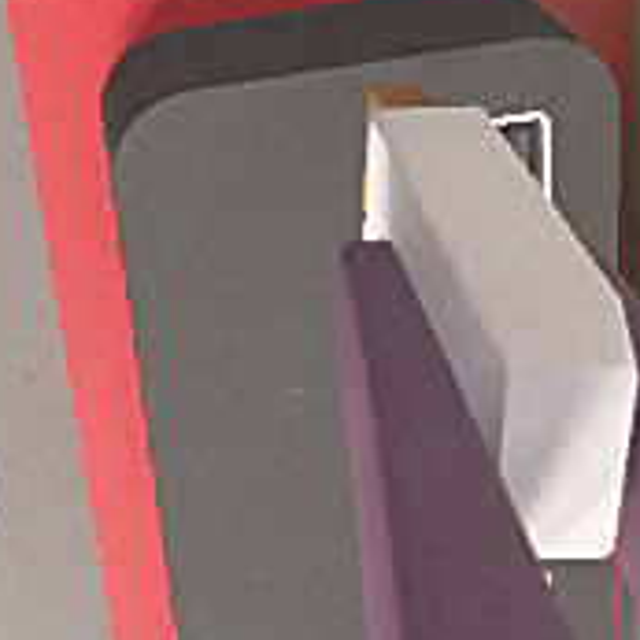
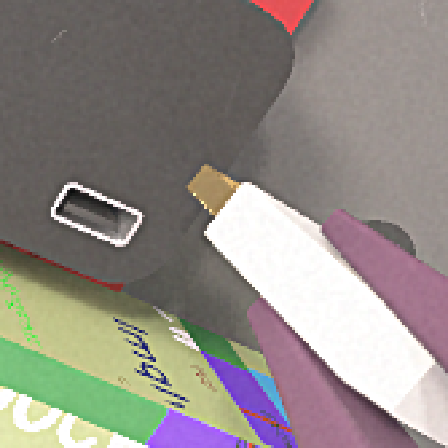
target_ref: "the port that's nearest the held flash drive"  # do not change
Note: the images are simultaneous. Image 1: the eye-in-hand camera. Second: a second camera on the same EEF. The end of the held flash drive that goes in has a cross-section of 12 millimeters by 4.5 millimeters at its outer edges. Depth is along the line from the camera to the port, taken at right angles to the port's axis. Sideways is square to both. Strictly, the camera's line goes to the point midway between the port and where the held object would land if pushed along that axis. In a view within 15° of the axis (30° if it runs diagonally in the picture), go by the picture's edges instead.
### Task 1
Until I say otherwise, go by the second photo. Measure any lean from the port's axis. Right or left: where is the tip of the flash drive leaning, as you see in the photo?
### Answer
left

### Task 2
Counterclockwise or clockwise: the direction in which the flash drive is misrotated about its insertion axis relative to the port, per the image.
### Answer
clockwise

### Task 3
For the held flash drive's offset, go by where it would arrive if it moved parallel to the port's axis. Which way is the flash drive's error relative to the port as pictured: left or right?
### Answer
Right

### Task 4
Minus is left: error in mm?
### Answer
17 mm
